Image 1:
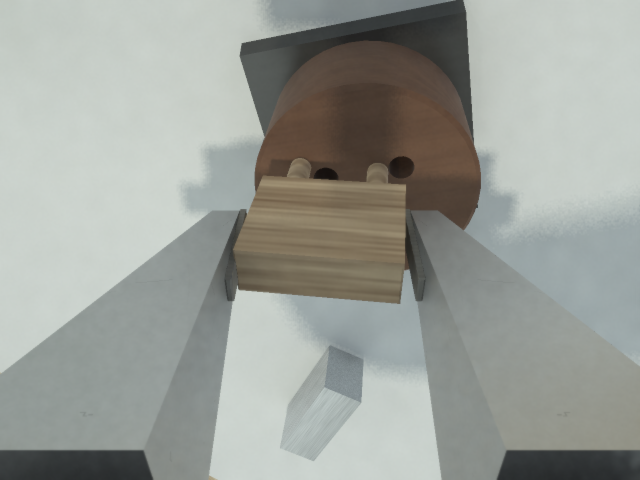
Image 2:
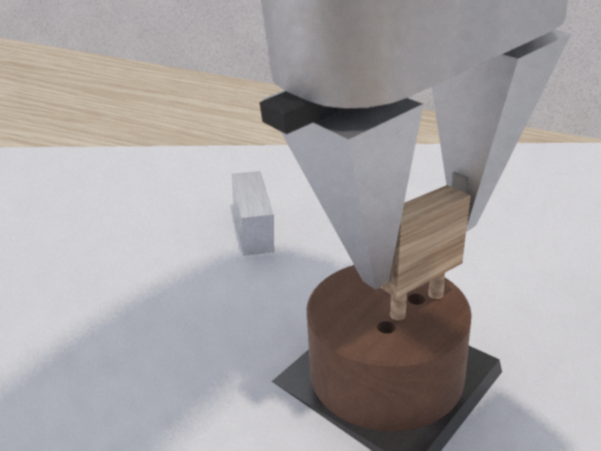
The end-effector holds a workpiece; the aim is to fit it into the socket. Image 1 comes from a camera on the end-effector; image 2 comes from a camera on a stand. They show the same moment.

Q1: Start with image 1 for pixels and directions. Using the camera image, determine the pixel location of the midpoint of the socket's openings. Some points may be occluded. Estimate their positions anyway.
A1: (363, 173)
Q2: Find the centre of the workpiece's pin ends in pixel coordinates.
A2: (339, 168)
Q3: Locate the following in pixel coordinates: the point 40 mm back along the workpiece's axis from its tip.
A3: (317, 278)
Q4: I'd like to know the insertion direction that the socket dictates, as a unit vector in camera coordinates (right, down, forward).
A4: [0.08, -0.60, 0.80]
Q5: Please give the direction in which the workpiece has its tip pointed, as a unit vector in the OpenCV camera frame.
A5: [0.12, -0.61, 0.78]
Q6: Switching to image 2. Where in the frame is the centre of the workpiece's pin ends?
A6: (417, 306)
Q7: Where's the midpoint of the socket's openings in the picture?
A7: (401, 312)
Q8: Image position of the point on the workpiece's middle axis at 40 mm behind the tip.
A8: (425, 203)
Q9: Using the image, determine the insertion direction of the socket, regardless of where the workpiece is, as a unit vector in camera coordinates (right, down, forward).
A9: [0.06, 0.85, 0.52]
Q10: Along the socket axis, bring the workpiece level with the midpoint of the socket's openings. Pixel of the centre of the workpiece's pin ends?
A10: (417, 307)
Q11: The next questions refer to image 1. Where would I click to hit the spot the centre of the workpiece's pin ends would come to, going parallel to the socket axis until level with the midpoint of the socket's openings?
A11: (339, 166)
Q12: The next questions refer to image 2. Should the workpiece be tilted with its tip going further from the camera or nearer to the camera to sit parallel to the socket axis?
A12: further
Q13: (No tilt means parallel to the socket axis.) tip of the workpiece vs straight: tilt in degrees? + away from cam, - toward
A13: -3°
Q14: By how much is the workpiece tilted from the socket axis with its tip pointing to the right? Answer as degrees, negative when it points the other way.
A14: -1
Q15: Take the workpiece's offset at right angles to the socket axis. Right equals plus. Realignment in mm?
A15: -5.1 mm
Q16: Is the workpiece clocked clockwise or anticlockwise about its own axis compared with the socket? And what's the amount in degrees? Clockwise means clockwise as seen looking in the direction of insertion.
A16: clockwise, 12°
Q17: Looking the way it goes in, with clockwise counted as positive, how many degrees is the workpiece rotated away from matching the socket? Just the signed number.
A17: +12
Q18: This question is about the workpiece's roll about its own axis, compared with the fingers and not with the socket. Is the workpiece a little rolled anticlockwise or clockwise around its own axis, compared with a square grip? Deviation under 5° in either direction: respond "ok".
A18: ok
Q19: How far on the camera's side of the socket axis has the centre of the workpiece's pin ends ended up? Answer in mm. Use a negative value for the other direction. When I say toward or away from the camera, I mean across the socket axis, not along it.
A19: -3.3
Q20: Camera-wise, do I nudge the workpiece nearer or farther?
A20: nearer
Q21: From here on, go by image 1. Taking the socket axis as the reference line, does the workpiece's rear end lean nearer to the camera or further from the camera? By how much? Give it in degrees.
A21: further, 1°
